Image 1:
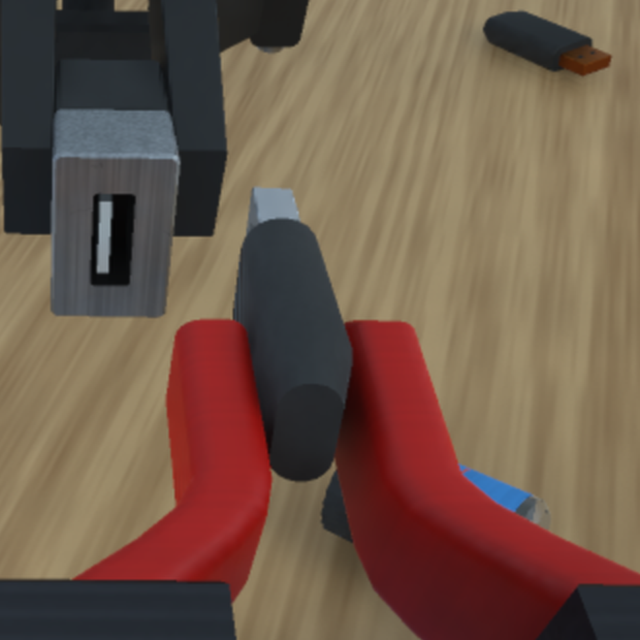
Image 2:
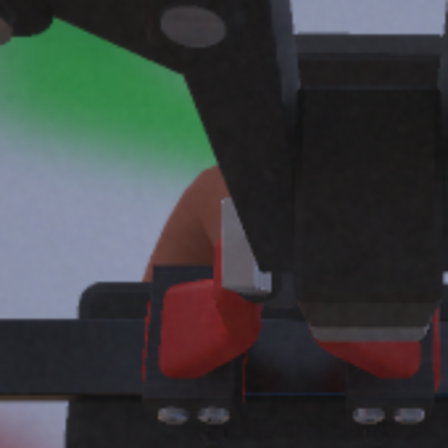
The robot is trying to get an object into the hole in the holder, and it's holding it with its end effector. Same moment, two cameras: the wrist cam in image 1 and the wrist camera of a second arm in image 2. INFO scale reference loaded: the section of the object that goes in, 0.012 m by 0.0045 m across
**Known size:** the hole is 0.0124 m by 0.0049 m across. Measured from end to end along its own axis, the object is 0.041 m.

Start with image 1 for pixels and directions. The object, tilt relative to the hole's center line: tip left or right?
right

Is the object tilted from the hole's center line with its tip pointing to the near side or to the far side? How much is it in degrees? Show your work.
Tip at (265, 237)
30 mm back along its center line: (291, 365)
If it were straight, that would be at (314, 396)
The difference has a component of 32.7 px to the near side
At about 8.64 px/mm, that's 32.7 / 8.64 = 3.8 mm
Its tail end leans asin(3.8 / 30) = 7° that way, so its tip points to the far side
=> far side, 7°

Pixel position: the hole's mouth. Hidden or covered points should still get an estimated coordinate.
(112, 241)

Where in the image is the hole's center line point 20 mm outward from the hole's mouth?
(118, 335)

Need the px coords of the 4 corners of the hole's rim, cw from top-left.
(93, 193), (135, 193), (129, 286), (89, 285)

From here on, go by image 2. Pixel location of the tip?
(238, 243)

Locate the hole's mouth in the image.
(368, 257)

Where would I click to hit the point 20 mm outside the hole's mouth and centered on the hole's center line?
(368, 284)

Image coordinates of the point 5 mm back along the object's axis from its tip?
(246, 247)

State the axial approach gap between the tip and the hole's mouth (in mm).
3.3 mm

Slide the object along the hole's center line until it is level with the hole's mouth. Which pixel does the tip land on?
(235, 237)

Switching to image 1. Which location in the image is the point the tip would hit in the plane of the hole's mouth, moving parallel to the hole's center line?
(261, 224)

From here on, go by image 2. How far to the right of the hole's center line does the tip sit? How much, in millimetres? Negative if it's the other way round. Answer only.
-17.4

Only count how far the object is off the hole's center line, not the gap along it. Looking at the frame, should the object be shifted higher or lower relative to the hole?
Lower

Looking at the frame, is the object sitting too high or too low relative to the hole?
Too high
